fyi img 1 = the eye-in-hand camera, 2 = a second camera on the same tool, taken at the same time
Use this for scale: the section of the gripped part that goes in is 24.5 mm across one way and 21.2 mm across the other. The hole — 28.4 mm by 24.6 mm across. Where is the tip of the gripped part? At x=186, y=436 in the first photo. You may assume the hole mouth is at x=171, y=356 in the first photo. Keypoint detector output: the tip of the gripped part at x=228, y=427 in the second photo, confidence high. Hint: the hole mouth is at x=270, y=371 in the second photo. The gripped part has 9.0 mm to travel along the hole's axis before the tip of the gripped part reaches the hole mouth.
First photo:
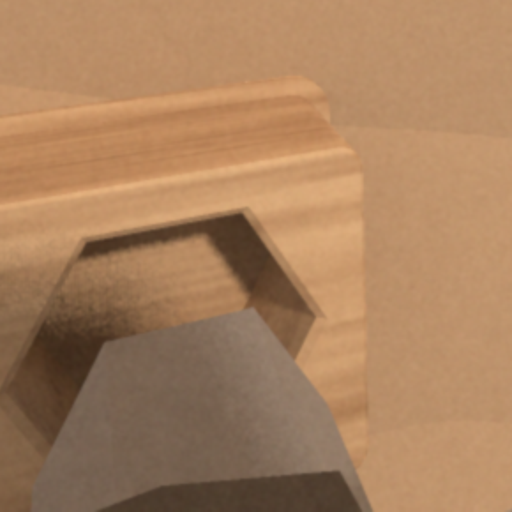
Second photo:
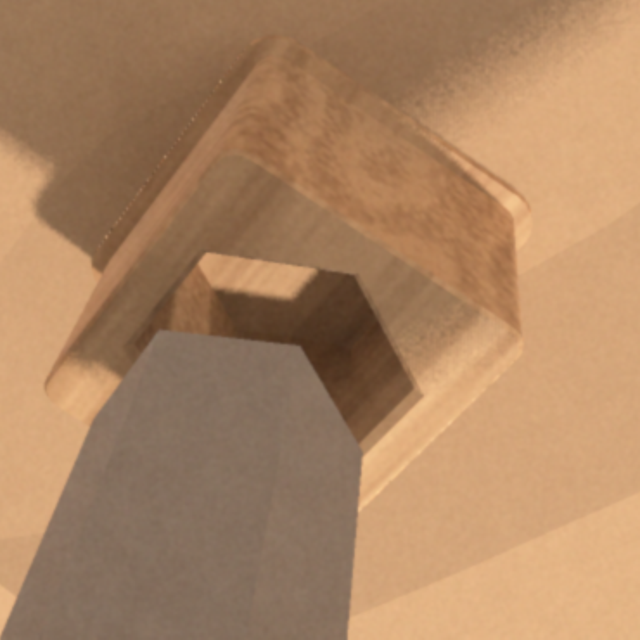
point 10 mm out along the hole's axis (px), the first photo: x=187, y=414
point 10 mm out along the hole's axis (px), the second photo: x=250, y=451
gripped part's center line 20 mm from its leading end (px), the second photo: x=175, y=635
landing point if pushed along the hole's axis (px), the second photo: x=248, y=357
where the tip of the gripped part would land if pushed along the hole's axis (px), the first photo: x=173, y=383
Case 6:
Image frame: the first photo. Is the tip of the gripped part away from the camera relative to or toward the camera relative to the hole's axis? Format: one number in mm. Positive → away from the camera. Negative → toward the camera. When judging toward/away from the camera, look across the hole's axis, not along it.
2.6
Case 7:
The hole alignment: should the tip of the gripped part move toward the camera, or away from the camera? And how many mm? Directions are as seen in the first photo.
toward, 2.6 mm
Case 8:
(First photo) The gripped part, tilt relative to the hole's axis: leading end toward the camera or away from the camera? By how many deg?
away, 1 deg
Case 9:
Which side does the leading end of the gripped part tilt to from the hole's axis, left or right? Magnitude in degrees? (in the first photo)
right, 2 deg
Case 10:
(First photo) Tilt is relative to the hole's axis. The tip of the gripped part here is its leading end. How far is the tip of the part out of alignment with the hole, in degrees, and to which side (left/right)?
2 degrees, right
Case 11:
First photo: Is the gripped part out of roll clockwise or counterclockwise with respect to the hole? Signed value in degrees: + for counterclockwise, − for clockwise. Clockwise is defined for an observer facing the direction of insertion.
1
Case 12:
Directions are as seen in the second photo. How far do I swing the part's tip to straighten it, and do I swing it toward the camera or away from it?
2°, toward the camera
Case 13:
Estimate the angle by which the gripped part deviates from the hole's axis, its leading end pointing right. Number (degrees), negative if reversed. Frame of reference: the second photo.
-1
